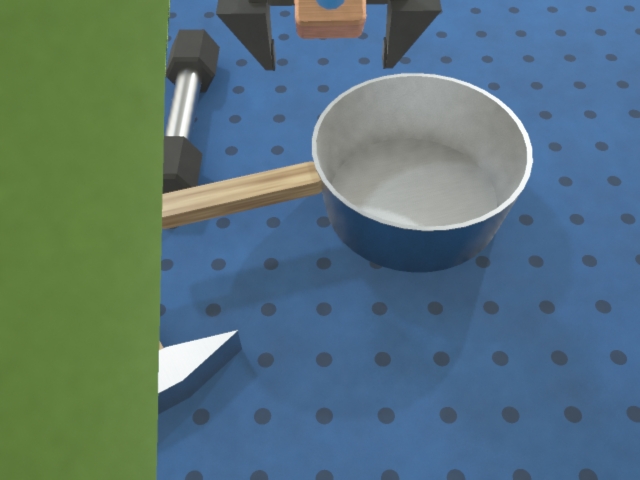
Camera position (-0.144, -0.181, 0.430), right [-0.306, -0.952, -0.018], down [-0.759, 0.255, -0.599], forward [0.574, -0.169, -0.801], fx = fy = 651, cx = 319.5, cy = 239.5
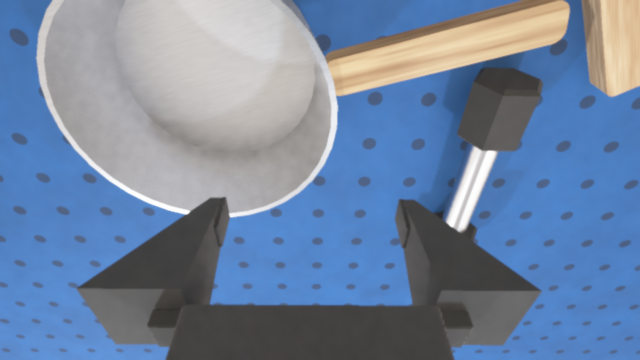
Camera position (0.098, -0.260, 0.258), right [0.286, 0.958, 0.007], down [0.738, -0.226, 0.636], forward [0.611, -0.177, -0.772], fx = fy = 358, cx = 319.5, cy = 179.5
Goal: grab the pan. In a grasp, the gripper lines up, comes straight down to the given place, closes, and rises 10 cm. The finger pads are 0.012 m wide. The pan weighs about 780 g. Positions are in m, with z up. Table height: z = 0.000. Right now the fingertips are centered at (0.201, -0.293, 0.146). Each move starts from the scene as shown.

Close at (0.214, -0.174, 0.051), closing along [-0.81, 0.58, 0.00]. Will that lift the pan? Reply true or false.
false

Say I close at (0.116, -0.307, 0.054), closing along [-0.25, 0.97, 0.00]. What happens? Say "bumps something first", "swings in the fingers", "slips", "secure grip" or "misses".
swings in the fingers

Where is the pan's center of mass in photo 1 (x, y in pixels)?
(407, 183)
